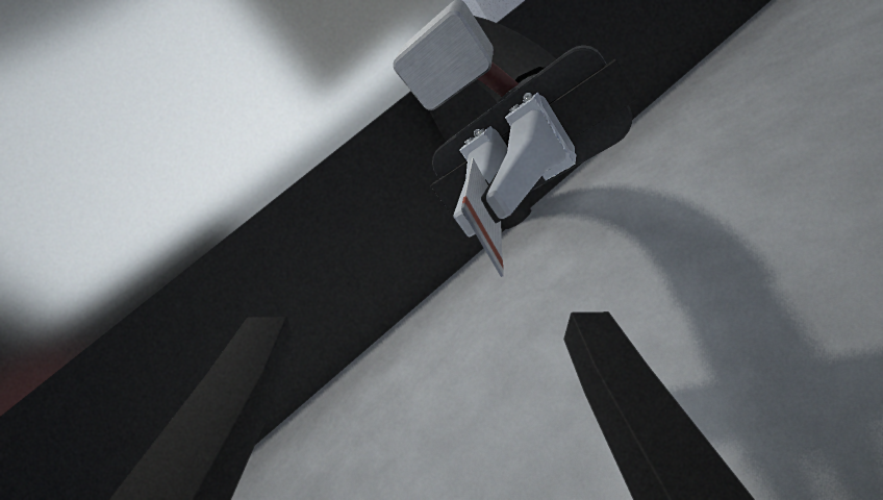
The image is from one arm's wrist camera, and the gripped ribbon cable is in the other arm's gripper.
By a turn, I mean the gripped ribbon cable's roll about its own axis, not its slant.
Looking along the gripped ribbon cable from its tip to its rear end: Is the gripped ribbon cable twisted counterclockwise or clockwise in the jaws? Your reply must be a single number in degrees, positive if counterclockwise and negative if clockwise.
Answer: -8
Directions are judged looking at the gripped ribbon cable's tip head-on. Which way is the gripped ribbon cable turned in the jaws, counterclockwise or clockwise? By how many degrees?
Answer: 8° clockwise
